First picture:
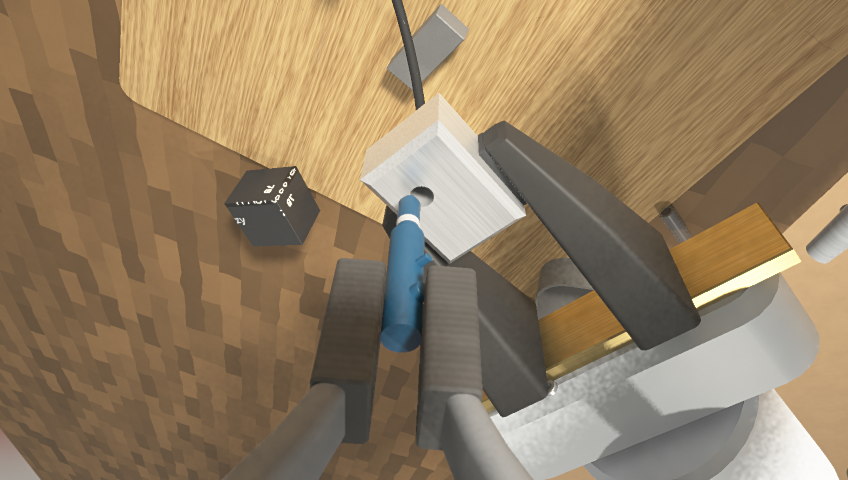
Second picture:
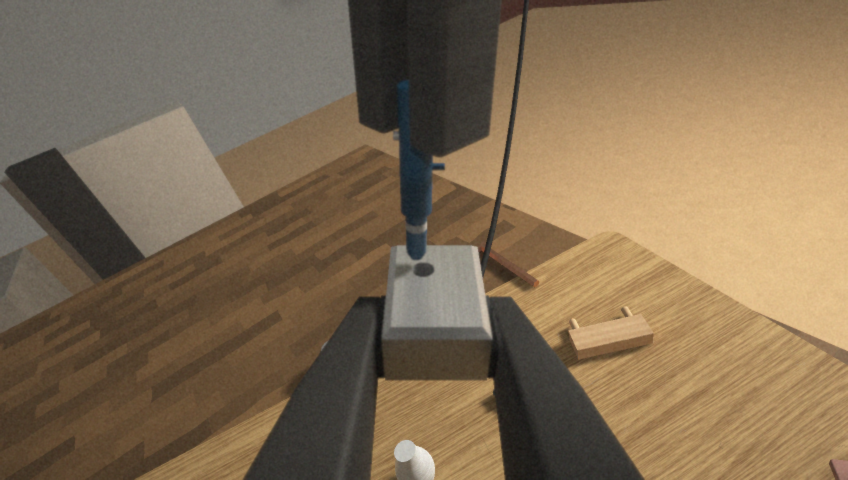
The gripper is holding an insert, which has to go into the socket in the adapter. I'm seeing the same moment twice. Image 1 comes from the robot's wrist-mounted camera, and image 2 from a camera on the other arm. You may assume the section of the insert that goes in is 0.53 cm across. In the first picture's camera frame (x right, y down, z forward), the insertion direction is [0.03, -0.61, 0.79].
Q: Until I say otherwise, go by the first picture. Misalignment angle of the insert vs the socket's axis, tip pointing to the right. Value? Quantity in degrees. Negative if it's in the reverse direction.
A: -1
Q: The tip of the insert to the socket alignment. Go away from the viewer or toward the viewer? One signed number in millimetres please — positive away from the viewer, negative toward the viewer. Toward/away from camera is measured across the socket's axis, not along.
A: 0.3
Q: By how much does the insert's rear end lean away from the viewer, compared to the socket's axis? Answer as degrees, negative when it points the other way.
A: 0
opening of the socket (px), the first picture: (421, 196)
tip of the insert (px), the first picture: (409, 200)
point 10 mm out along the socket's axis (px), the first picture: (420, 220)
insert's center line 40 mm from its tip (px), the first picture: (402, 318)
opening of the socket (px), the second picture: (423, 269)
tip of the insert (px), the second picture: (416, 256)
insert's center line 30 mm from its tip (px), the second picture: (416, 153)
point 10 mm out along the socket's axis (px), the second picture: (423, 239)
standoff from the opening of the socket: 2.6 mm
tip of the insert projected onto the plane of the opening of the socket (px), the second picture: (416, 264)
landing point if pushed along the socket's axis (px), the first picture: (410, 194)
